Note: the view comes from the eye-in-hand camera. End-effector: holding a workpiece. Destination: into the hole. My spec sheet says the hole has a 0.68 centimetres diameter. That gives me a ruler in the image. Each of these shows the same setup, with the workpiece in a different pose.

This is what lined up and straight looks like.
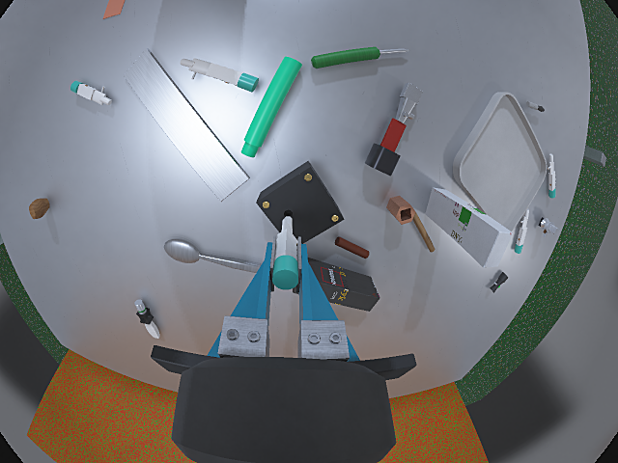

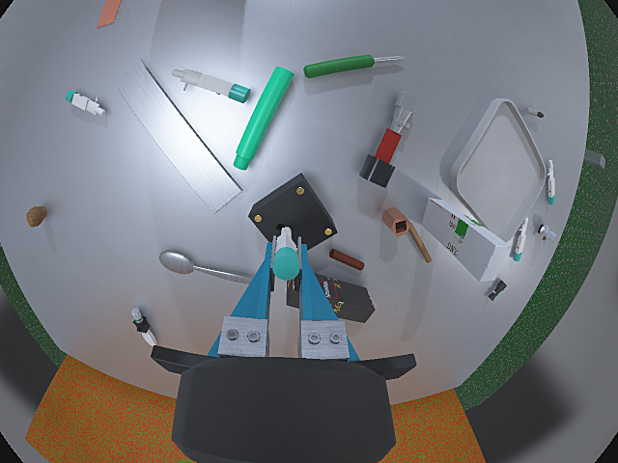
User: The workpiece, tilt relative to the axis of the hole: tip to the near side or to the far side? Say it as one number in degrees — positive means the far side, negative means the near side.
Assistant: +11
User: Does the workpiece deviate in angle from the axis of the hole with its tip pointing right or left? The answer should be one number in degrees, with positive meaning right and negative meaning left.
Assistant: 0
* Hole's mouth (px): (280, 227)
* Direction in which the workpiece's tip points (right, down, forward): [-0.09, -0.23, 0.97]

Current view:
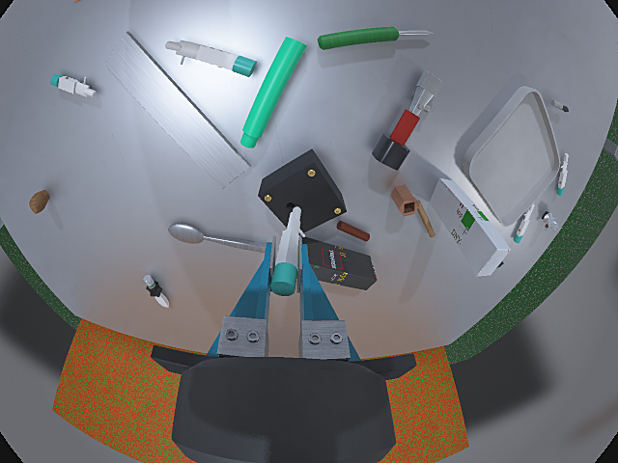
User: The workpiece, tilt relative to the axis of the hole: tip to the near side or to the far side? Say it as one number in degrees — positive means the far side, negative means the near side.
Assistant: +2
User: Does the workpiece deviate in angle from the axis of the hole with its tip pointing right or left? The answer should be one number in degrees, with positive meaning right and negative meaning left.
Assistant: +6
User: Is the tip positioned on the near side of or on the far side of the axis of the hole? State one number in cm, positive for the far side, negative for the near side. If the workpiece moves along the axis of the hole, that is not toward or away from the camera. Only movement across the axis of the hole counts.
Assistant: -0.52
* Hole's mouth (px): (290, 206)
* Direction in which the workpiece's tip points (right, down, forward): [0.07, -0.62, 0.79]

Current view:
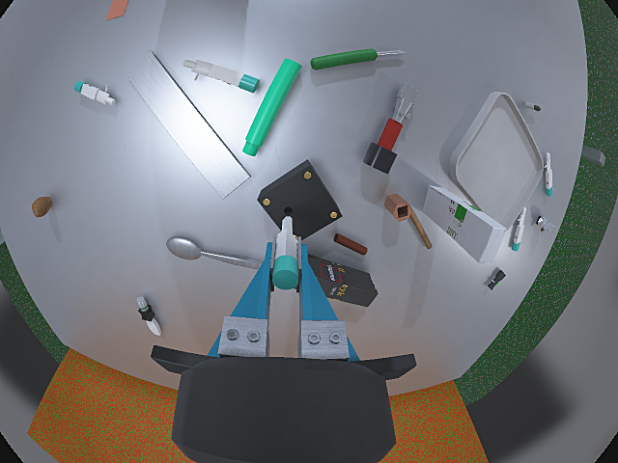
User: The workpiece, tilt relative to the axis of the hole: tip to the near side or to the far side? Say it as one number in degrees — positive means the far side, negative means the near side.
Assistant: 0
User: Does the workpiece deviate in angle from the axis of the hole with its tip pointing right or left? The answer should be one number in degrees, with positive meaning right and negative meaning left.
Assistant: 0
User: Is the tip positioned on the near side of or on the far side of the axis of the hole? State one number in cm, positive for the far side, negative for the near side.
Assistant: 0.00
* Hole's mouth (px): (288, 211)
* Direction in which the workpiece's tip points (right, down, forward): [-0.06, -0.44, 0.90]

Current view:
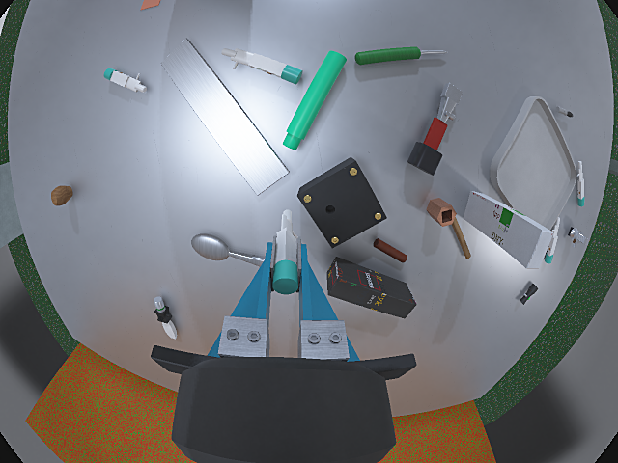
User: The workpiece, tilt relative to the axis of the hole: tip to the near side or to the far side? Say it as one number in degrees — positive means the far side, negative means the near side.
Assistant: -11
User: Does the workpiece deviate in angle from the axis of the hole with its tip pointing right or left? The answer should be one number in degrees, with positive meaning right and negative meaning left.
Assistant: -7
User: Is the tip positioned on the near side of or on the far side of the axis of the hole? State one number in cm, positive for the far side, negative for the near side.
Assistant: +0.40
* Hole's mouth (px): (330, 209)
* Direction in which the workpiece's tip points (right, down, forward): [-0.06, -0.56, 0.82]

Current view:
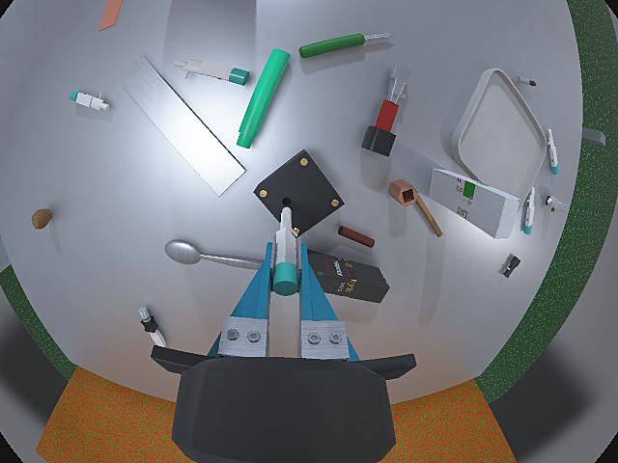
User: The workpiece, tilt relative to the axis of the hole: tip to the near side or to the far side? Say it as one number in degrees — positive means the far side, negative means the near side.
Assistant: -14
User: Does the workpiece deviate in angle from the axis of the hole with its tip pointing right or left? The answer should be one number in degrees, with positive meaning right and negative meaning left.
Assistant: -2
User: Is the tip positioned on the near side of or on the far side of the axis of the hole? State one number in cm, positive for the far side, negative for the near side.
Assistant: +0.27
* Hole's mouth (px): (286, 201)
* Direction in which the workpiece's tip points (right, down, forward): [-0.07, -0.61, 0.79]

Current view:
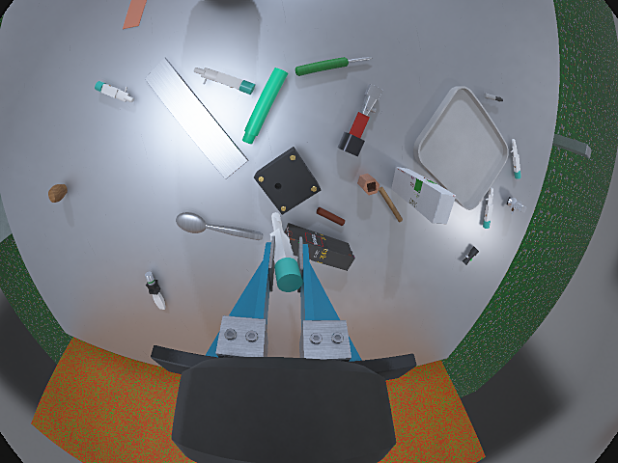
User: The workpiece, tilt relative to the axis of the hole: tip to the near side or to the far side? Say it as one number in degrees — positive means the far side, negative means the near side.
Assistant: -3
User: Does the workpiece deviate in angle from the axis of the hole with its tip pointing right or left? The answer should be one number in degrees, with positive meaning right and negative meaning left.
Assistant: -8
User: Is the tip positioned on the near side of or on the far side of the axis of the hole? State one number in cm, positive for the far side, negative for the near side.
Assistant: -0.02
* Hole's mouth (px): (278, 186)
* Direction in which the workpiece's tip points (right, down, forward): [-0.22, -0.51, 0.83]
